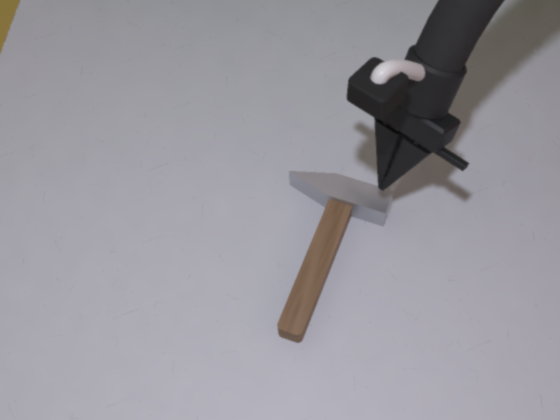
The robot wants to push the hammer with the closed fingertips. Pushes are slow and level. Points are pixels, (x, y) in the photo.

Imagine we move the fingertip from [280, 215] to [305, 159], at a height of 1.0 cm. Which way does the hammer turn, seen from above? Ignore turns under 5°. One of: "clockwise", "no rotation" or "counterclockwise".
clockwise

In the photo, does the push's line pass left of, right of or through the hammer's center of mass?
Left of it
